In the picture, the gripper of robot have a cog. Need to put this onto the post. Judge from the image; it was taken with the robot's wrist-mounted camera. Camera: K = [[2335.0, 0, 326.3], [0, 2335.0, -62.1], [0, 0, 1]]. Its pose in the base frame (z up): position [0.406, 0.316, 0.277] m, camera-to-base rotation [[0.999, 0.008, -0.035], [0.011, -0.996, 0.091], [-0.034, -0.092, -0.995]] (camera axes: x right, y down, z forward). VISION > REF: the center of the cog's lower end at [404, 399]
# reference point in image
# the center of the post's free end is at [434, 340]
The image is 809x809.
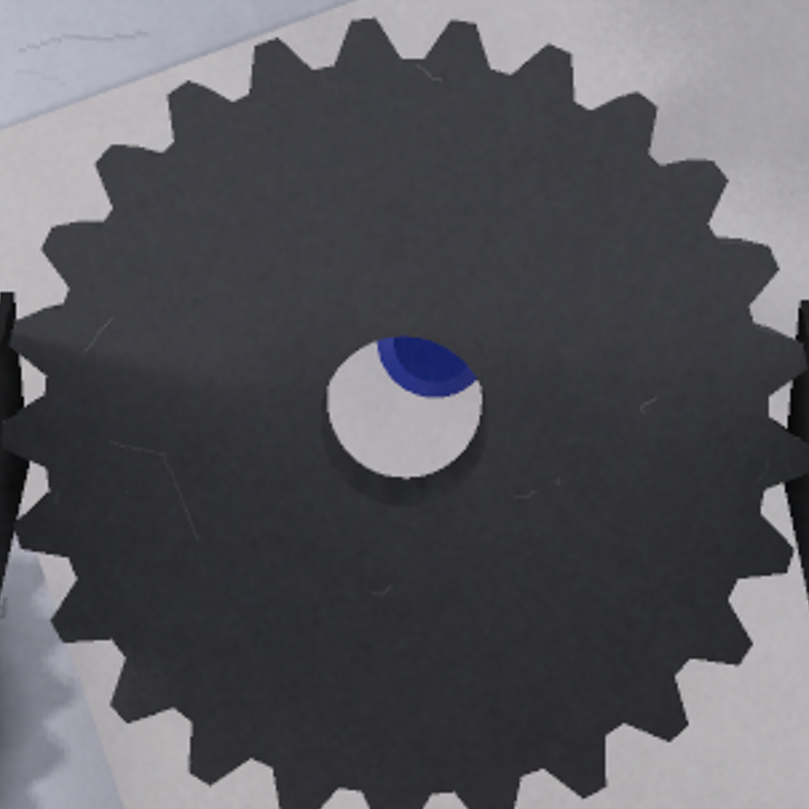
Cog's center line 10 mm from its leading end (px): [404, 414]
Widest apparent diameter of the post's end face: 83 px
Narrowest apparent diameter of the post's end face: 82 px
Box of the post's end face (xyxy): [393, 298, 476, 382]
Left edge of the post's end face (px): [393, 340]
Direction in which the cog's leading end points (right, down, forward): [0.03, 0.09, 1.00]

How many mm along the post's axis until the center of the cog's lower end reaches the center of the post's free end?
Unclear from nearly end-on: about 16 to 37 mm. A look from the side would settle it.
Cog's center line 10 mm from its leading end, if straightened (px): [404, 414]
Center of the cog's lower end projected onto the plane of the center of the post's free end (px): [404, 370]

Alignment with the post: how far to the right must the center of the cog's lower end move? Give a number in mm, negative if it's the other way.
2.4

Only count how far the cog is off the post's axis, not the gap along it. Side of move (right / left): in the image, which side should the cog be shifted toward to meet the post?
Right

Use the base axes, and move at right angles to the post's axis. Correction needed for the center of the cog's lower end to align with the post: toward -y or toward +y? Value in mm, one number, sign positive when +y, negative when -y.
2.4

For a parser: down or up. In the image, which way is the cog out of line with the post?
down

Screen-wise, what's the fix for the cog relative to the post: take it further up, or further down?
Take it further up on the screen.

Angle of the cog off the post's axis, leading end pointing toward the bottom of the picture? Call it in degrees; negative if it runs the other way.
0

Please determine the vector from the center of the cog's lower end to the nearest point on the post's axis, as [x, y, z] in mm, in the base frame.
[2.4, 2.4, 0.0]

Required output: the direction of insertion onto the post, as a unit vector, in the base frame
[0.00, 0.00, -1.00]
